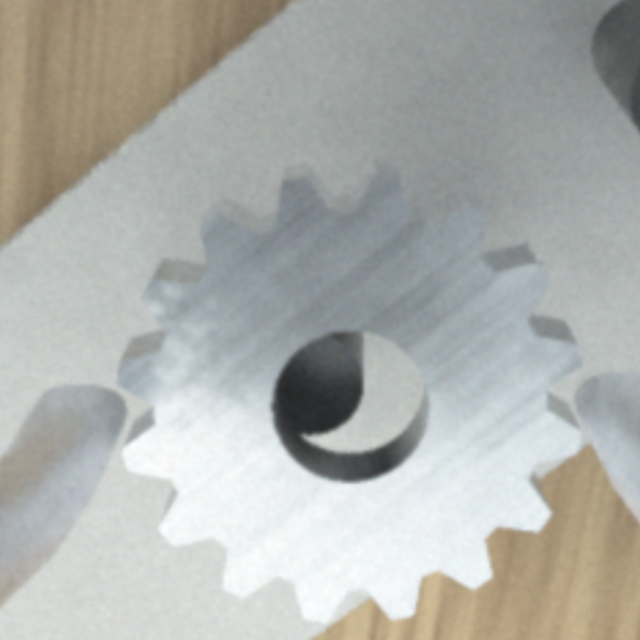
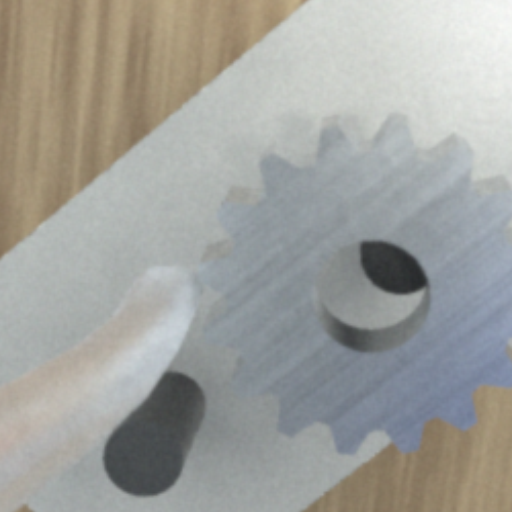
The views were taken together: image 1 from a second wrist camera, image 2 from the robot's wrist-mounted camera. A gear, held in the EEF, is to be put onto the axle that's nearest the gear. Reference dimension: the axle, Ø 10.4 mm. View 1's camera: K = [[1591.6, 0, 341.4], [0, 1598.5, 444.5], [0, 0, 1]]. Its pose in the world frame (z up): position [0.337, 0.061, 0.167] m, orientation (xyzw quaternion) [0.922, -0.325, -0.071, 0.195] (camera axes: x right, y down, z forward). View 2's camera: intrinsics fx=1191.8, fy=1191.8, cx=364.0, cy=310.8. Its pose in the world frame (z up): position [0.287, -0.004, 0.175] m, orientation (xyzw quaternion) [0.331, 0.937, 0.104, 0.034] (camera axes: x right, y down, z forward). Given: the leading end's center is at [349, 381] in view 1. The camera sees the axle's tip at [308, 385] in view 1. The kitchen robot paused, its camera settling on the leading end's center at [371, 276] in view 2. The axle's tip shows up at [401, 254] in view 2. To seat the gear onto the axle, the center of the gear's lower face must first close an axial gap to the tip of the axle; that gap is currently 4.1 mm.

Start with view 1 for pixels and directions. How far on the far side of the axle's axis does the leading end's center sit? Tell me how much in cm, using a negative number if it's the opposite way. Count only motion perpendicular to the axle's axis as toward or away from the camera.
-0.22
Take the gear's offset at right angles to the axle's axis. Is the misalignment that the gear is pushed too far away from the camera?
No
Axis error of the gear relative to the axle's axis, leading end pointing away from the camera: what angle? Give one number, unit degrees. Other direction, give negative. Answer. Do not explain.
6
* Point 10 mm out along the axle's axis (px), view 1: [306, 427]
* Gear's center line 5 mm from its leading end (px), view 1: [350, 396]
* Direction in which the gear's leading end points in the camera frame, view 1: [0.00, -0.31, 0.95]
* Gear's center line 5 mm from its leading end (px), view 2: [371, 288]
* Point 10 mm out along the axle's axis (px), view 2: [404, 268]
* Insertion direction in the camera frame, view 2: [-0.01, -0.22, 0.98]
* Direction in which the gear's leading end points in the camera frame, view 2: [0.00, -0.31, 0.95]
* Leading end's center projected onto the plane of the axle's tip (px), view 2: [370, 270]
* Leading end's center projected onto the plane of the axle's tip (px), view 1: [349, 364]
